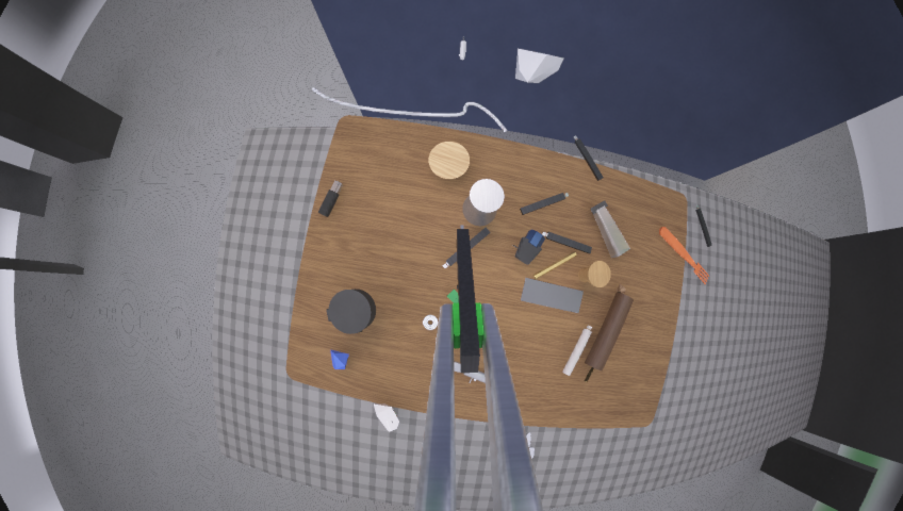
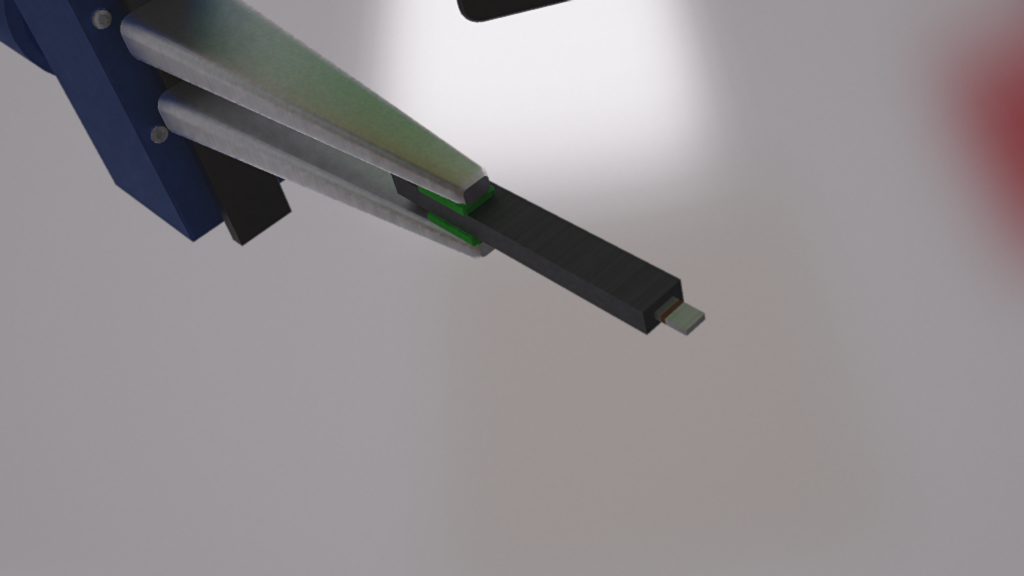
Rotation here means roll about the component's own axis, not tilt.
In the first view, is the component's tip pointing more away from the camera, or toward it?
Away

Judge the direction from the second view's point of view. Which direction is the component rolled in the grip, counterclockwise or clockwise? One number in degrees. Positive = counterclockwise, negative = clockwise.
0.0
